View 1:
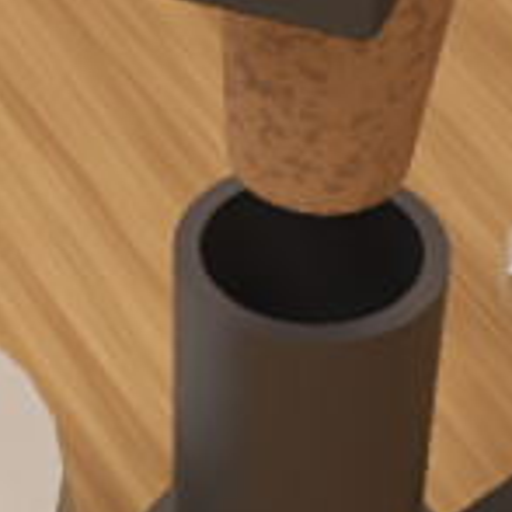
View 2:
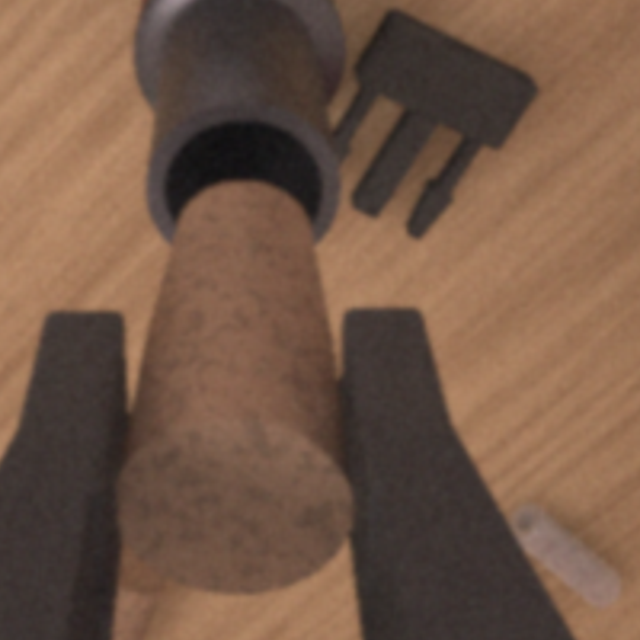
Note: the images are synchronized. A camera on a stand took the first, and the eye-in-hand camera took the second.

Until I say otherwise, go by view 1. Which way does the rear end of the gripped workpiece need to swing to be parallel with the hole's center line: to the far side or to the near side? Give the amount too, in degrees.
3.0° to the far side

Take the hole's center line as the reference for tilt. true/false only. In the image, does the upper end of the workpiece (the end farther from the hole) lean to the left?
false

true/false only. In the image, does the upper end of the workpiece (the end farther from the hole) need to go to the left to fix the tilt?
true

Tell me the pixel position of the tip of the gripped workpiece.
(318, 149)

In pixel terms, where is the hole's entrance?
(311, 248)

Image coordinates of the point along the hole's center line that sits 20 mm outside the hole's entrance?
(321, 86)

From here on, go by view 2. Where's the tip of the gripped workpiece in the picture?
(244, 239)

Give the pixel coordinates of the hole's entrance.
(243, 191)

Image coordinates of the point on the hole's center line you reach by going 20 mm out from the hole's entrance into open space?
(245, 270)

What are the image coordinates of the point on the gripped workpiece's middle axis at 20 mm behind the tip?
(240, 340)

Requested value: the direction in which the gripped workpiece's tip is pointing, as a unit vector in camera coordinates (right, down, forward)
[0.04, -0.41, 0.91]

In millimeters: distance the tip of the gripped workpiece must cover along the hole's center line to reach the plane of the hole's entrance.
12.6 mm

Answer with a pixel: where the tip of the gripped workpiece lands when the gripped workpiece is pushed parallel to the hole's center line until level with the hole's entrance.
(242, 192)

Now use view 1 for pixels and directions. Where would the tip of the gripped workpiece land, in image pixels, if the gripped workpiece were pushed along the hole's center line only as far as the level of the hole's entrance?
(312, 248)
